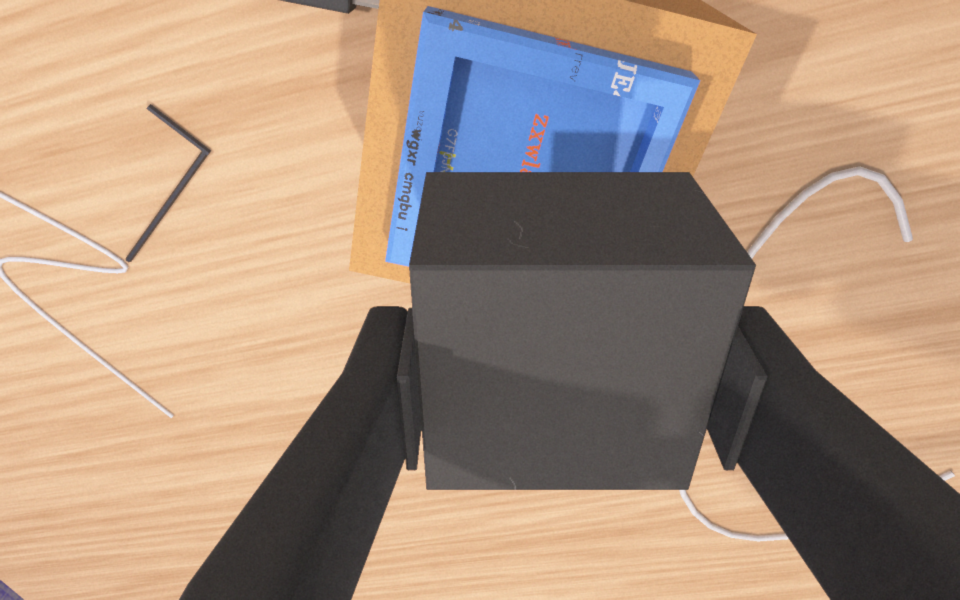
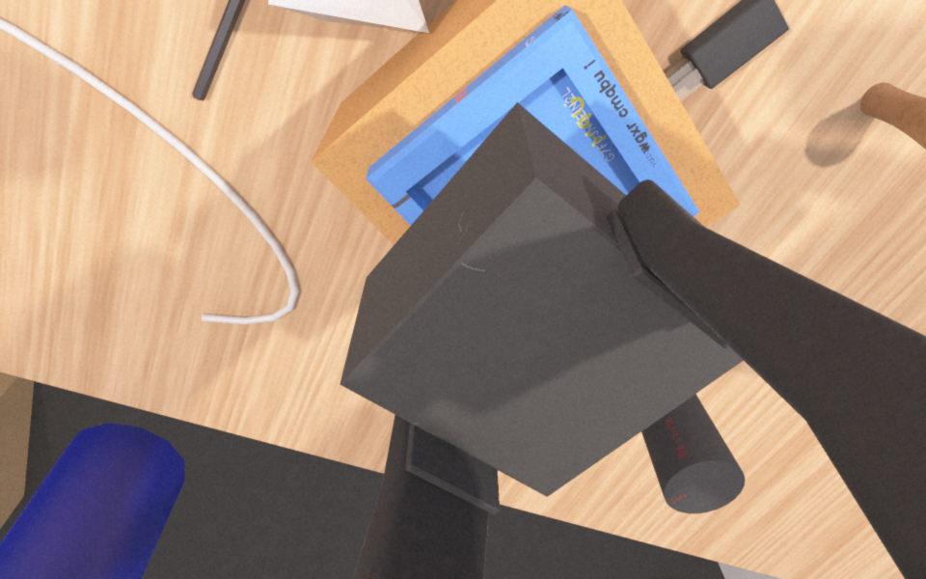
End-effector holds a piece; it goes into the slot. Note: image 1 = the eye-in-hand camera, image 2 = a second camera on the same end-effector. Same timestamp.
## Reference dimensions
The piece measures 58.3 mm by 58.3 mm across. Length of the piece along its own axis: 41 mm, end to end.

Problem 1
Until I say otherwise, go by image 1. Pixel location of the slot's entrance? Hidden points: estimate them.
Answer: [532, 180]
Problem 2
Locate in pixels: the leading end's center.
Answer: [548, 281]
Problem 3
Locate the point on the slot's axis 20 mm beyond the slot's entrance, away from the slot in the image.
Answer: [534, 210]
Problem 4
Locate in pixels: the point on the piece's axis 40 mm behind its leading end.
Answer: [568, 392]
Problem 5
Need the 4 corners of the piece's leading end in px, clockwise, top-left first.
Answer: [429, 173], [685, 173], [645, 367], [439, 367]
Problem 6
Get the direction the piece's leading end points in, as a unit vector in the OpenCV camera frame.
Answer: [0.00, -0.57, 0.82]
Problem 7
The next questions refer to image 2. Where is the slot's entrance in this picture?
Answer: [536, 203]
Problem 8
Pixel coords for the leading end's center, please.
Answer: [525, 262]
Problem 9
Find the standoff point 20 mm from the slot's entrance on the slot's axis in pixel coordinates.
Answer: [546, 232]
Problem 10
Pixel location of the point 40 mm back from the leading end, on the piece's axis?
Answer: [542, 368]
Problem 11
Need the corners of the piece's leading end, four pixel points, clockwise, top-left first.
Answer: [517, 105], [685, 248], [530, 377], [369, 275]
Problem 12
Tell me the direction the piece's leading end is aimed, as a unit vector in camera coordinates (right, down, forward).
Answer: [0.00, -0.57, 0.82]
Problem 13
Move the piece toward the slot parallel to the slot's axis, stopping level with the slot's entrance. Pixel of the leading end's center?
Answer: [508, 195]
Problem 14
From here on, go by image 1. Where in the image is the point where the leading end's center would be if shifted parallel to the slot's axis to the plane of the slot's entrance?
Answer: [543, 207]
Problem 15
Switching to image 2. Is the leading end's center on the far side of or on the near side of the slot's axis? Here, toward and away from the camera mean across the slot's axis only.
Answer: Near side
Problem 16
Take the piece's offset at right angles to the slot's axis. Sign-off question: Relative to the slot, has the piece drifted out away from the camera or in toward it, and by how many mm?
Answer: In toward the camera, 5 mm
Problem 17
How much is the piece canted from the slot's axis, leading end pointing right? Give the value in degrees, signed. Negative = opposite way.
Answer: 3
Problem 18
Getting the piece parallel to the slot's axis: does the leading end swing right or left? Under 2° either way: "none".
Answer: Left
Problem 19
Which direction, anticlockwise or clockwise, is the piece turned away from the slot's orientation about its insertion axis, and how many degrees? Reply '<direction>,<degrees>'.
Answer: anticlockwise,12
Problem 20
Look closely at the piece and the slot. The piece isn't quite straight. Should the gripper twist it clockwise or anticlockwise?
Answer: clockwise
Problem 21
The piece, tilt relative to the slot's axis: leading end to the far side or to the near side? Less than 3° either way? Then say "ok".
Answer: ok
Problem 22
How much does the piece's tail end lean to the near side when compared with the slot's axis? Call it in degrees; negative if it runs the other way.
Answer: -1
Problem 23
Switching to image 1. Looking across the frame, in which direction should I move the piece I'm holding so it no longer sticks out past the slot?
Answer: To the left.
